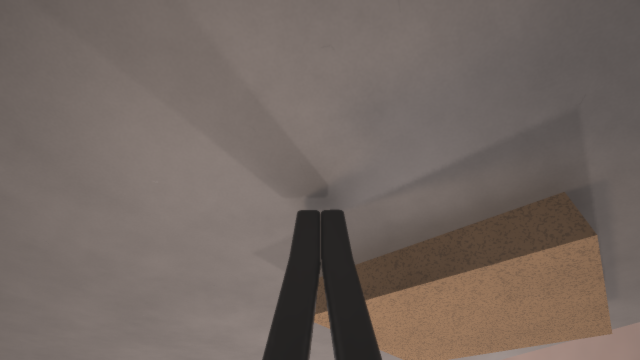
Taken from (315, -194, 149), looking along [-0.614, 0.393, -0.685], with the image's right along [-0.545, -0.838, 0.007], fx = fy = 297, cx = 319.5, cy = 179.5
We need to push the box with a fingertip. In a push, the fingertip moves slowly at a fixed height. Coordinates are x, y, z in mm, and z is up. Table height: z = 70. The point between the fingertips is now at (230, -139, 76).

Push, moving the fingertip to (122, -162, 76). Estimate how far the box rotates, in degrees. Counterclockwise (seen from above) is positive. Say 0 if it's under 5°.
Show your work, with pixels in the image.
The push goes from (320, 217) to (448, 292).
In the image, it goes mostly right.
The center of mass is at (463, 309). Projected to the push's height, it's at (461, 301).
The push's line passes through the center of mass.
Pushing right, through the center of mass, slides it with almost no turn.
Answer: 0
